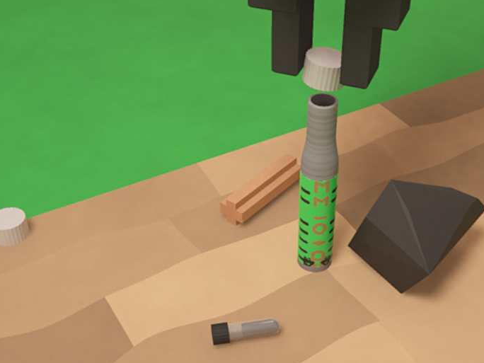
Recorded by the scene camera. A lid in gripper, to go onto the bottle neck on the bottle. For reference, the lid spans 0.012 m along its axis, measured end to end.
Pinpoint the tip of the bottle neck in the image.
(323, 100)
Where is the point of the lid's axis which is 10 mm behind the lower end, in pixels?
(326, 61)
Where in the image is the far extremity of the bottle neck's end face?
(323, 92)
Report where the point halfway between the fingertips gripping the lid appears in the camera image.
(325, 71)
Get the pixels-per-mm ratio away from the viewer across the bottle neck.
1.1
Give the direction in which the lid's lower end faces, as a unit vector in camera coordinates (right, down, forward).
[-0.13, 0.79, 0.60]
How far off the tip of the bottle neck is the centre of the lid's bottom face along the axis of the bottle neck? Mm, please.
11.2 mm
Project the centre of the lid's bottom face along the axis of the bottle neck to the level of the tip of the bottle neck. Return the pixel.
(322, 100)
